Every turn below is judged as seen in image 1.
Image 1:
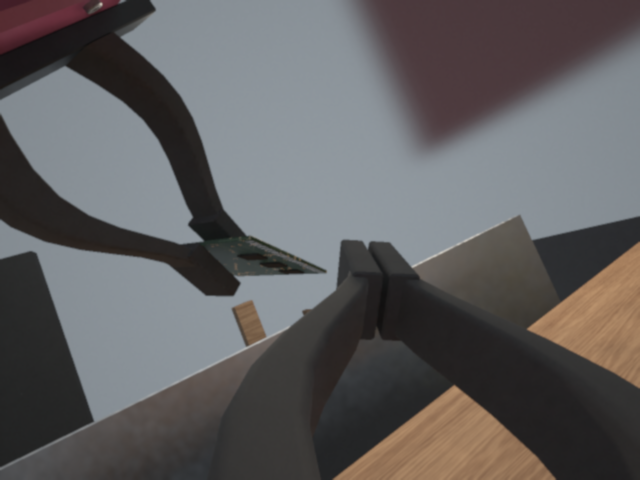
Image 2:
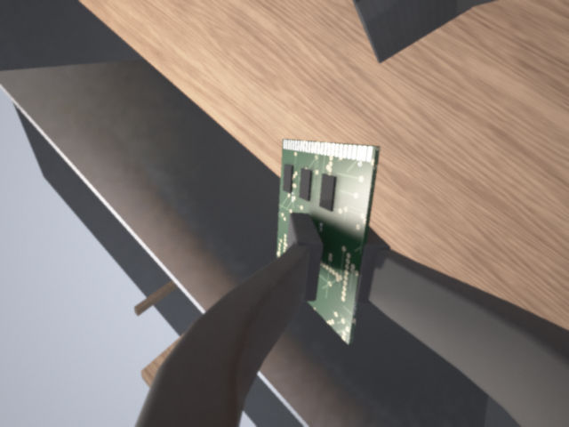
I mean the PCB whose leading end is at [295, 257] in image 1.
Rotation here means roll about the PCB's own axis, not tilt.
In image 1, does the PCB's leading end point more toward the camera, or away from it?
Toward

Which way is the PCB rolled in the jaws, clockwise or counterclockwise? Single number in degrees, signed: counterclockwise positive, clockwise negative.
23.7

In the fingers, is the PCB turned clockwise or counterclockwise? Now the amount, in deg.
23.7° counterclockwise
